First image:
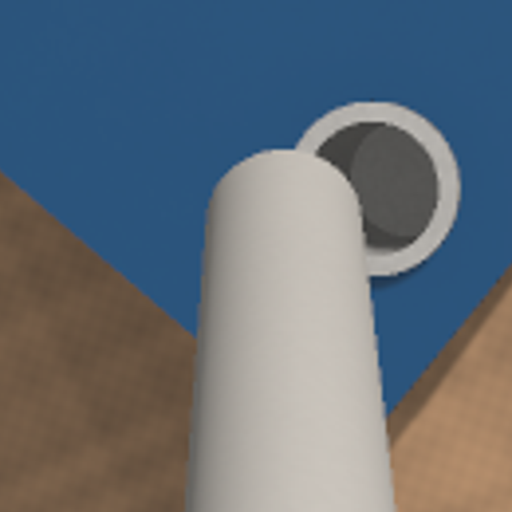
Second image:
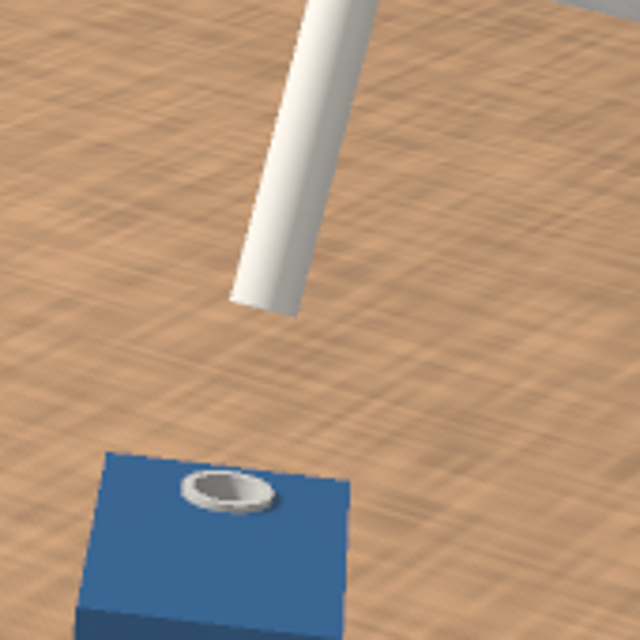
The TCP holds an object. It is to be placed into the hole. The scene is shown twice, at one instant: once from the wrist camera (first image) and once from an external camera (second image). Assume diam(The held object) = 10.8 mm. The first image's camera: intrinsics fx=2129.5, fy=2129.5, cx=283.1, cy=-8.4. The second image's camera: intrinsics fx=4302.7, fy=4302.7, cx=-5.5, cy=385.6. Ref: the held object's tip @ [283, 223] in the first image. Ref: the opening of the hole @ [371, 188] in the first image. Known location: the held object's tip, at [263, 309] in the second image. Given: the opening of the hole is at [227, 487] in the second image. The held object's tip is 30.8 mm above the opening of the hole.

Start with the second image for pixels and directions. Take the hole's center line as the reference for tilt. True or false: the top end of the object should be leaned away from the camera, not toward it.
False
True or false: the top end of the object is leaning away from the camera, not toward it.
True
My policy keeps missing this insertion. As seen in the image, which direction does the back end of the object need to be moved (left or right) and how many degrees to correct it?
Left, 8 degrees
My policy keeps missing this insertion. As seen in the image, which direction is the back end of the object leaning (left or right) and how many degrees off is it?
Right, 8 degrees
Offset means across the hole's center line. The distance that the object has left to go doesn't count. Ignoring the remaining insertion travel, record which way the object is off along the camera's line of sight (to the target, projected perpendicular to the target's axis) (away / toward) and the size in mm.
Toward, 0.9 mm
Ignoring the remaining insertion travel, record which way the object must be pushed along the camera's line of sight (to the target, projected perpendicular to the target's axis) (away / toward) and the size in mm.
Away, 0.9 mm
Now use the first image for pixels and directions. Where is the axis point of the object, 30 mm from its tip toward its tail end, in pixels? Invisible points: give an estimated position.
[288, 423]
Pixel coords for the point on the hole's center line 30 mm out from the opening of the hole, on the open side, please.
[314, 206]
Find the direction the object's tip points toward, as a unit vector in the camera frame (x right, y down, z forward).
[-0.01, -0.26, 0.96]
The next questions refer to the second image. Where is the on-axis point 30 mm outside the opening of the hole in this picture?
[249, 310]
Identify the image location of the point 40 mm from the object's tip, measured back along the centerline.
[328, 60]
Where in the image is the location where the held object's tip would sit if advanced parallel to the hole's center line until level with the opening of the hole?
[241, 491]
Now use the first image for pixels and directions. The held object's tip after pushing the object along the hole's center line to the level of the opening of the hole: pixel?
[347, 202]
